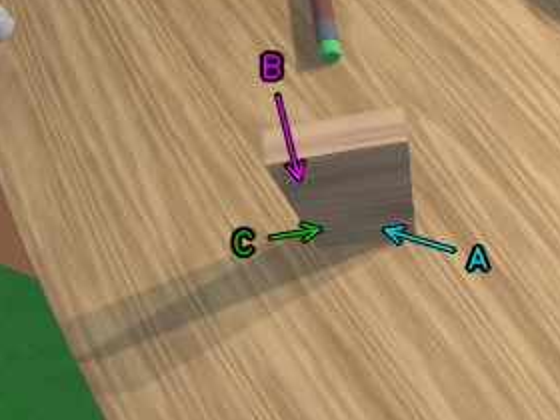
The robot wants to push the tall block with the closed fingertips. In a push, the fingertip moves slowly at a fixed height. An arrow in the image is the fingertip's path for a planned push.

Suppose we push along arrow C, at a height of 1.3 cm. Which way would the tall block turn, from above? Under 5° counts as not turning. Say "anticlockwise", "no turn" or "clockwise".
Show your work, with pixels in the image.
The push goes from (270, 237) to (318, 229).
In the image, it goes mostly right.
The center of mass is at (352, 191). Projected to the push's height, it's at (362, 222).
The push's line passes through the center of mass.
Pushing right, through the center of mass, slides it with almost no turn.
Answer: no turn
